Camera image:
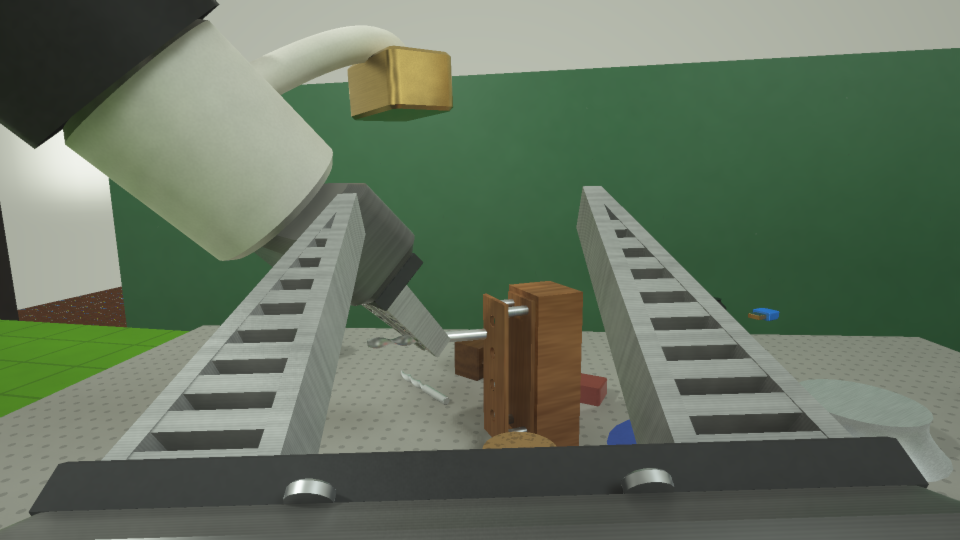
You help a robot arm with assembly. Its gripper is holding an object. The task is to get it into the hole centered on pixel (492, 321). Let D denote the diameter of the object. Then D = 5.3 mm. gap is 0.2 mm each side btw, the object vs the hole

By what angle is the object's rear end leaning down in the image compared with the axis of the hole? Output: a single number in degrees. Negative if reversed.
-3
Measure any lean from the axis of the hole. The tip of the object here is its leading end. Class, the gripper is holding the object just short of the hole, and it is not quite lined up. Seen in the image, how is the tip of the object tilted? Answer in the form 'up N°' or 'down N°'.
down 3°
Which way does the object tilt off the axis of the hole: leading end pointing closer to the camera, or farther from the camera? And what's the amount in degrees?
2 degrees closer
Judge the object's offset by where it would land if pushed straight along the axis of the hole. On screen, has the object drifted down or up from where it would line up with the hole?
Down
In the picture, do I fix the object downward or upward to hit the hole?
Fix it upward in the picture.
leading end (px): (485, 333)
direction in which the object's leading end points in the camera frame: [0.94, -0.03, 0.34]
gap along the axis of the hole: 4.0 mm
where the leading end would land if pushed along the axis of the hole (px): (492, 332)
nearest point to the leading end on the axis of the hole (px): (485, 322)
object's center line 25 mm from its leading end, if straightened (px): (438, 340)
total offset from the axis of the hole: 6.0 mm
